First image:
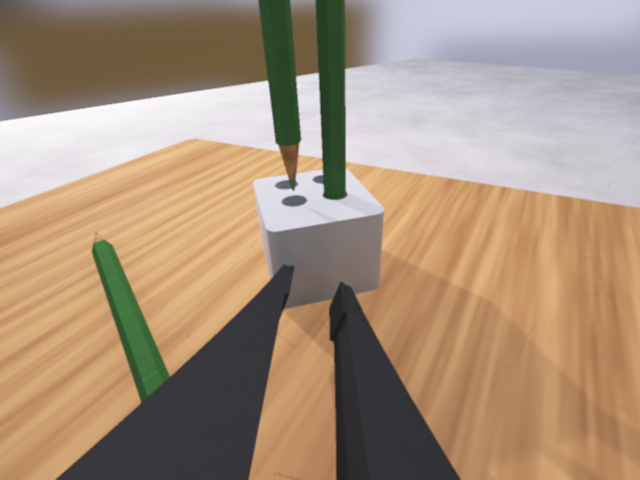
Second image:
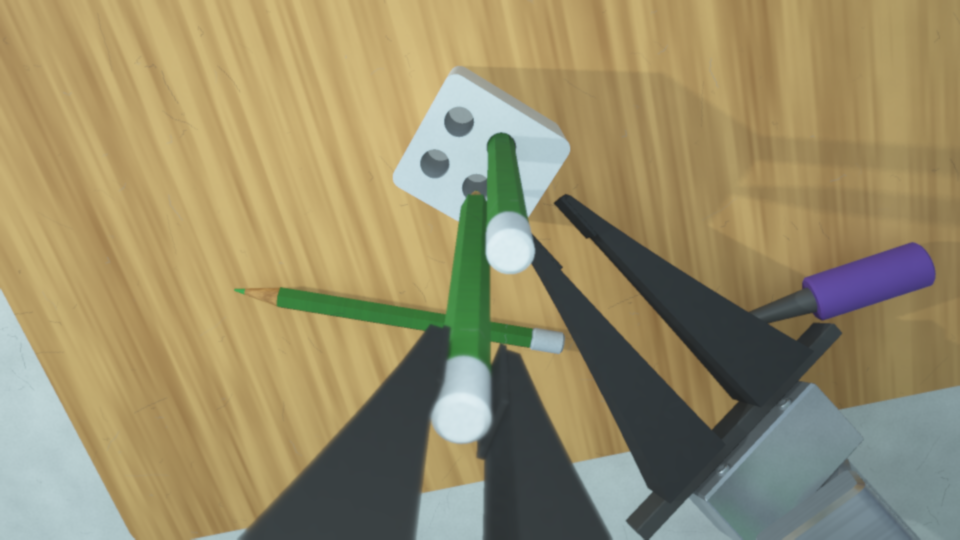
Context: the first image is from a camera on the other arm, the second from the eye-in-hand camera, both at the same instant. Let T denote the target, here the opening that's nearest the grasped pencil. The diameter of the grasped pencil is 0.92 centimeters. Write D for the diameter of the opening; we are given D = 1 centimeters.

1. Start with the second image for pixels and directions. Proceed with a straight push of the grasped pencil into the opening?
Yes. It's lined up and straight, so push it straight in.
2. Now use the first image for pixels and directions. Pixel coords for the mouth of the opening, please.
[294, 200]
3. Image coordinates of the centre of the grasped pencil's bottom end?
[293, 190]
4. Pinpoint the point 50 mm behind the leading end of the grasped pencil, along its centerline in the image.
[278, 38]
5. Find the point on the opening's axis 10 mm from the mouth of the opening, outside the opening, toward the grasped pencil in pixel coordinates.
[292, 176]
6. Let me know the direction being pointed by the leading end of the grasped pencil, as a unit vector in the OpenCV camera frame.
[0.05, 0.84, 0.54]
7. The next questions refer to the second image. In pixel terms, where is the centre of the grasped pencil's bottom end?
[476, 191]
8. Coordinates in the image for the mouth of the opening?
[476, 188]
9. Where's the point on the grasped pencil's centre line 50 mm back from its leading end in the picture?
[473, 239]
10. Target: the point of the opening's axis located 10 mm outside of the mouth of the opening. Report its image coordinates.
[475, 195]
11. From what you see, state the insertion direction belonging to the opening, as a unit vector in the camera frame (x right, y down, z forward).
[0.01, -0.35, 0.94]
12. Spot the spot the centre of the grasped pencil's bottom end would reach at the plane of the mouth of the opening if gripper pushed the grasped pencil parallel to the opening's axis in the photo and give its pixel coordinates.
[476, 188]
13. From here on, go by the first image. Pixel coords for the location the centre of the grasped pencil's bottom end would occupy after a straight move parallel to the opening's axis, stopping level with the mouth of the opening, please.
[294, 200]
